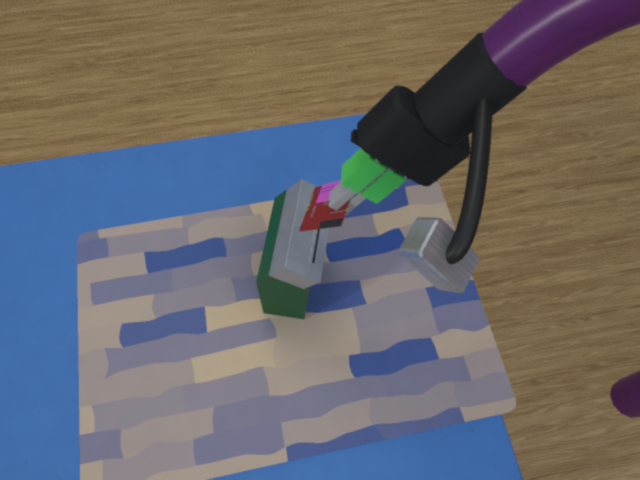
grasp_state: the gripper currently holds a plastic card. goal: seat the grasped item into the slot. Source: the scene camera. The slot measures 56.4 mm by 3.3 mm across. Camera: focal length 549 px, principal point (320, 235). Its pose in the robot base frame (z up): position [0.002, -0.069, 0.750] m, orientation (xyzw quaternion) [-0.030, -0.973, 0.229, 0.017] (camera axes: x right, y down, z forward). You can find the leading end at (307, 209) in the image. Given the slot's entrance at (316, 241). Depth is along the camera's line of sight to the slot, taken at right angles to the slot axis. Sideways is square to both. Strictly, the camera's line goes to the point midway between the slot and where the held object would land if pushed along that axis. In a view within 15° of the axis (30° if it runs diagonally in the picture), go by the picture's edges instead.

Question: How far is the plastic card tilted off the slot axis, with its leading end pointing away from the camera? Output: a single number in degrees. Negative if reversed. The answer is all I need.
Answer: 11
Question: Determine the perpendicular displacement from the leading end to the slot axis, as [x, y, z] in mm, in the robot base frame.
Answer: [-34.3, 15.8, -23.9]
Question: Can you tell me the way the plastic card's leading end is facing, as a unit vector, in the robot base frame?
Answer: [0.46, -0.37, -0.81]
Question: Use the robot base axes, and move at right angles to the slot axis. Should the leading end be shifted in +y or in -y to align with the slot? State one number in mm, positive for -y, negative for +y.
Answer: -15.8
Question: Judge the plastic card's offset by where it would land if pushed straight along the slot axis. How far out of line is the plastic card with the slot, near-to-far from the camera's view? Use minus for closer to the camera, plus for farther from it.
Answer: -24.0 mm
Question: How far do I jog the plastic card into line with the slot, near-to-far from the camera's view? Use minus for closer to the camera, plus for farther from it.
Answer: +24.0 mm
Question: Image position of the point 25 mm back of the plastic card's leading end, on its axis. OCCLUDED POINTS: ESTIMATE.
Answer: (318, 206)
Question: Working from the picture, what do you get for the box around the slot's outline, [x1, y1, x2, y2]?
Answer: [311, 220, 321, 263]
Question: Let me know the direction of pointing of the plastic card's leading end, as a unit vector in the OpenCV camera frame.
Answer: [-0.50, 0.05, 0.86]
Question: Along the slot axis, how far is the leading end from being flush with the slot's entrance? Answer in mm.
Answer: 44.3 mm
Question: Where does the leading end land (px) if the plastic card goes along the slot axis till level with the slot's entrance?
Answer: (286, 221)
